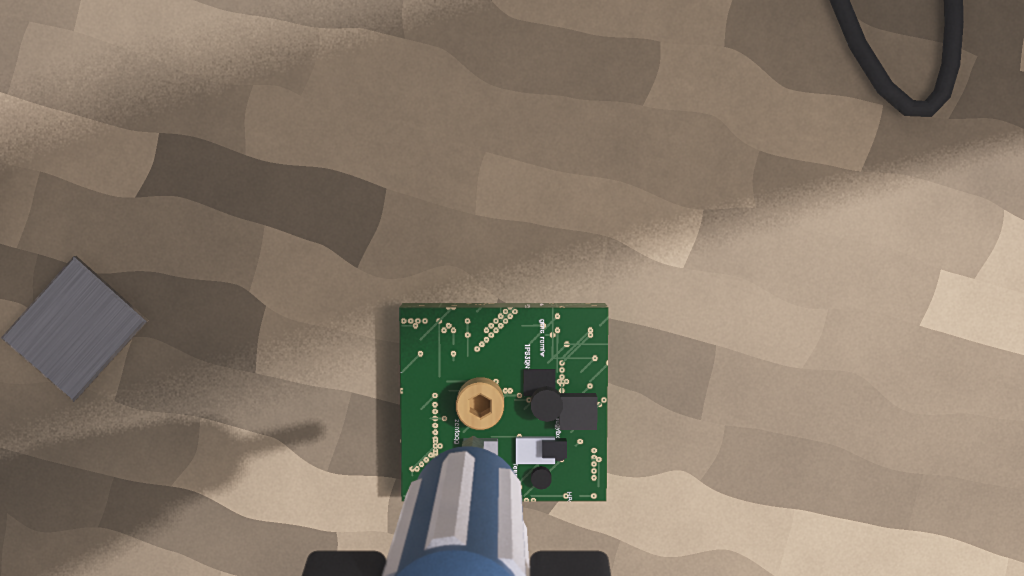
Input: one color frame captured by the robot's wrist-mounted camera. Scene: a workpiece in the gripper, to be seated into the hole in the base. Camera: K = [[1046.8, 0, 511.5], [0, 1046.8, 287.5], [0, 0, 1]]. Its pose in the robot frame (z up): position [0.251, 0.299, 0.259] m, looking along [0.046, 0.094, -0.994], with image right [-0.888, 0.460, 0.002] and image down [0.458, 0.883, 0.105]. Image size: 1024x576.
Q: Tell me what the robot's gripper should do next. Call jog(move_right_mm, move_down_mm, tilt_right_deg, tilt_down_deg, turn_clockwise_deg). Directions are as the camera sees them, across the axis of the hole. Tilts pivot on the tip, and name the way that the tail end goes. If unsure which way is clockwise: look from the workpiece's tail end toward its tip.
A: jog(0.2, 0.0, 0, 0, 0)
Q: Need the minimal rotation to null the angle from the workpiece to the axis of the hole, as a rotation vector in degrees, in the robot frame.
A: [0, 0, 0]
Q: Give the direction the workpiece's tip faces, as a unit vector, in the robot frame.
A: [0.00, 0.00, -1.00]
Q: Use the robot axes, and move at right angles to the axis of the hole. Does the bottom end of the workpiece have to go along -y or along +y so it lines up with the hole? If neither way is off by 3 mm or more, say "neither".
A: neither
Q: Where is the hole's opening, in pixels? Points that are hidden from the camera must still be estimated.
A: (479,406)
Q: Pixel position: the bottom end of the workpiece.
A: (473,447)
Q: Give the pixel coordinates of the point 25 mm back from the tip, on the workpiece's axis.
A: (469,483)
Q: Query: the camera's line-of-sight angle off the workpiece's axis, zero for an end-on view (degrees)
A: 15
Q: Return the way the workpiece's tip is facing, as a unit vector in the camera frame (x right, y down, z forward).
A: [-0.01, -0.11, 0.99]
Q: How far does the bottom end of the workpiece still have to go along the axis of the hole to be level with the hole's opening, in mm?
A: Unclear from nearly end-on: probably 29 to 55 mm. A side view would settle it.
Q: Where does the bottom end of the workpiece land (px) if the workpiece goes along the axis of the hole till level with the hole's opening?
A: (478,406)
